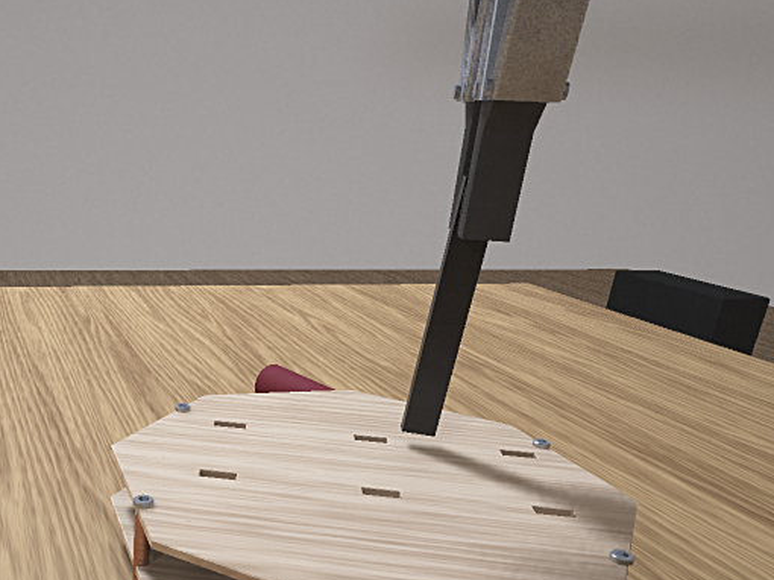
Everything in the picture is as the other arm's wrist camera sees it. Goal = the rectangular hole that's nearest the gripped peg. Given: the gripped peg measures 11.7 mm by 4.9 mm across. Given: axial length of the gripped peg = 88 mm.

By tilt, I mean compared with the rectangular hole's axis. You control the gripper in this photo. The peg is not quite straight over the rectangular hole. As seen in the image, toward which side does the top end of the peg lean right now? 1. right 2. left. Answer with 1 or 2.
1
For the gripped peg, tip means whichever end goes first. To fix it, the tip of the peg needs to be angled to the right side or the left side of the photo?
It needs to be angled to the right side.
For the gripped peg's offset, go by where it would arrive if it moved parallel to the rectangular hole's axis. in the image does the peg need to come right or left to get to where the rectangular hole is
left
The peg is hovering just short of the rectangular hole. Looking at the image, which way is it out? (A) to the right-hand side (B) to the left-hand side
A
